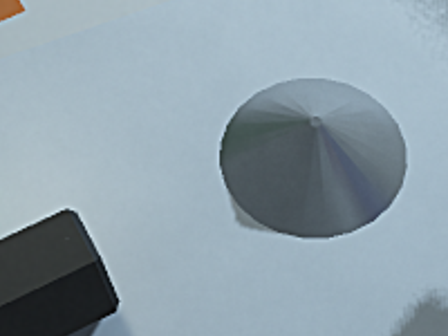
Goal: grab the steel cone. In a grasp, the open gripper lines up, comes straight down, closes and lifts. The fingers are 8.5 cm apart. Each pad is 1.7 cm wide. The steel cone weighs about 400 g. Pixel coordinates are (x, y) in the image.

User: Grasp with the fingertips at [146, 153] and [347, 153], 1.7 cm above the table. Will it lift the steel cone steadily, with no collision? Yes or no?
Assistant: No
